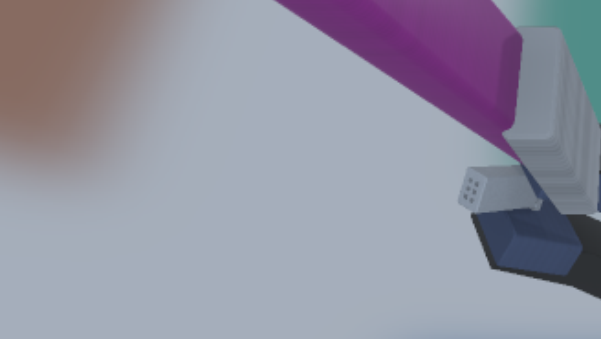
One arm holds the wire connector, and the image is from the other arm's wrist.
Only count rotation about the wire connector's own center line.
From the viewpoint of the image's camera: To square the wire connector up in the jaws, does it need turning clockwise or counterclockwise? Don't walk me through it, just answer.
clockwise
